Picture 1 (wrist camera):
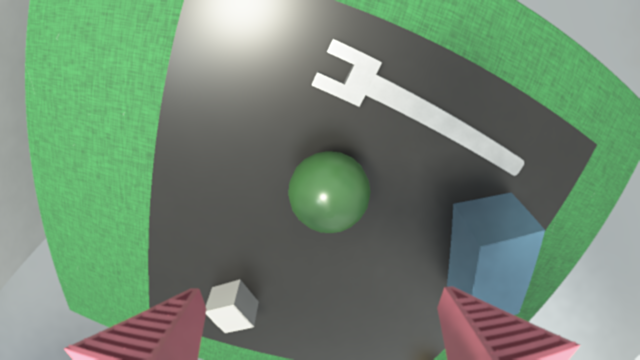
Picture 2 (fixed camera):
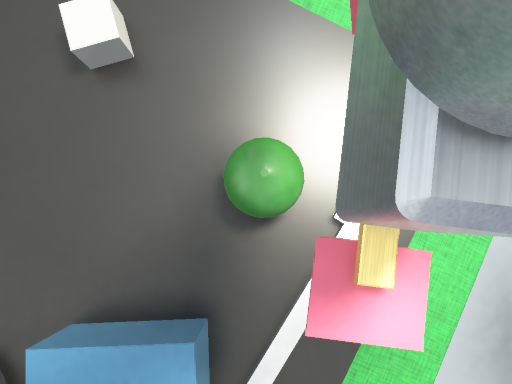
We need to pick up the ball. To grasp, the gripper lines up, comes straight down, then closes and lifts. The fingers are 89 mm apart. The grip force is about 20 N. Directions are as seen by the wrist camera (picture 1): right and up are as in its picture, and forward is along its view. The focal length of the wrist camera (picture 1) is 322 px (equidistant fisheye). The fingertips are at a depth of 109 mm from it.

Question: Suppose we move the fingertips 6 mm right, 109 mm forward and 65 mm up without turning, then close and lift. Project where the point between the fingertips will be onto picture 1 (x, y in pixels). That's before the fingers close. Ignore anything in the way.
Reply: (329, 149)

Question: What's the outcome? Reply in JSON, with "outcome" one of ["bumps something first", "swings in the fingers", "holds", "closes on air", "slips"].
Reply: {"outcome": "closes on air"}

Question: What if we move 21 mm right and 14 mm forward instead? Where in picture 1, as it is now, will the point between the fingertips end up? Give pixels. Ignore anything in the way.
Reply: (373, 290)

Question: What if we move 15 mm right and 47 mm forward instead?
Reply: (350, 268)

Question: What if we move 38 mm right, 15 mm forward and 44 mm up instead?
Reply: (418, 181)

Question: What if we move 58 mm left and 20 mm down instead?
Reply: (176, 341)
